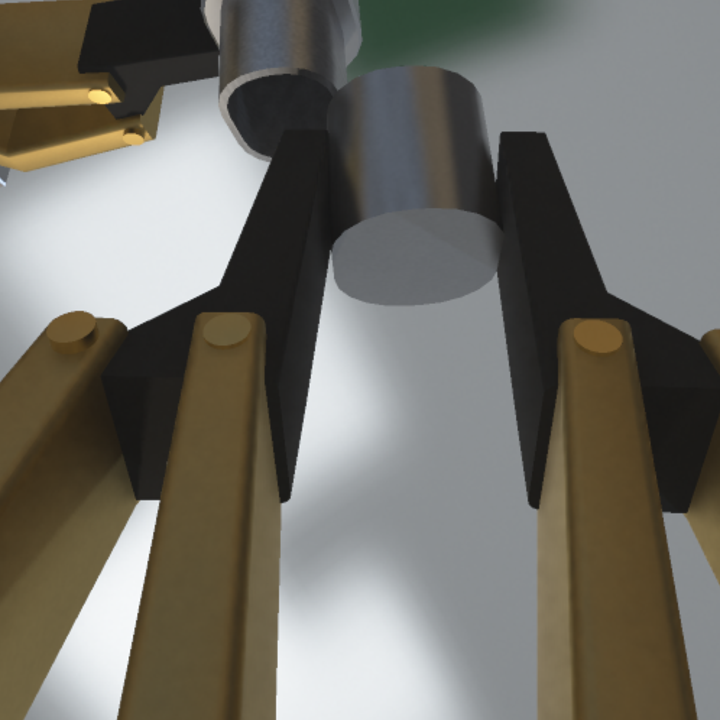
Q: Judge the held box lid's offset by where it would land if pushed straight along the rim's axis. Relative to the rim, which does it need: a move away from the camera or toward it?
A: toward
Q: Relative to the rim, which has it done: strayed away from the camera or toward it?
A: away
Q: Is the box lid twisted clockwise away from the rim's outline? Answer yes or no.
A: Yes
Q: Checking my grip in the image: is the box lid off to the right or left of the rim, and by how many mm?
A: Right, 18.1 mm
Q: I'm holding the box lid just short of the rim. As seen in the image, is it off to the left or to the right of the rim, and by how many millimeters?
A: To the right, 18.1 mm
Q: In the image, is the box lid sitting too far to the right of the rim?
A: Yes
